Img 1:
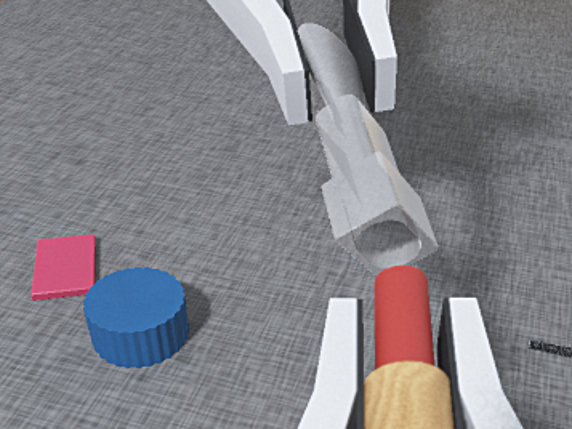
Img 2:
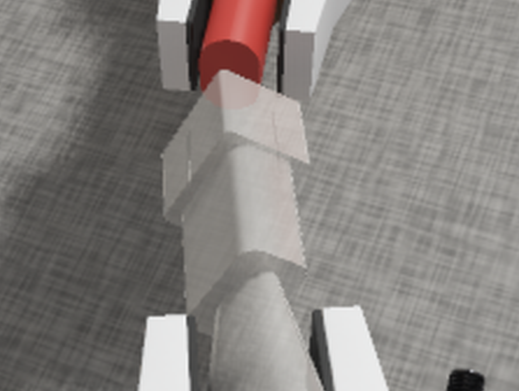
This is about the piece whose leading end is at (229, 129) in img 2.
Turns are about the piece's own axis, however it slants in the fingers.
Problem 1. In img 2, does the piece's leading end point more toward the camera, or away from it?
Away
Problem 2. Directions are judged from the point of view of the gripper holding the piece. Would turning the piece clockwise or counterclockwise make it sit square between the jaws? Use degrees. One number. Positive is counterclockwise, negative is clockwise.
+30.8
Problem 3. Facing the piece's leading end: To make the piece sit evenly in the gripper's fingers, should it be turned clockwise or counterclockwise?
Clockwise
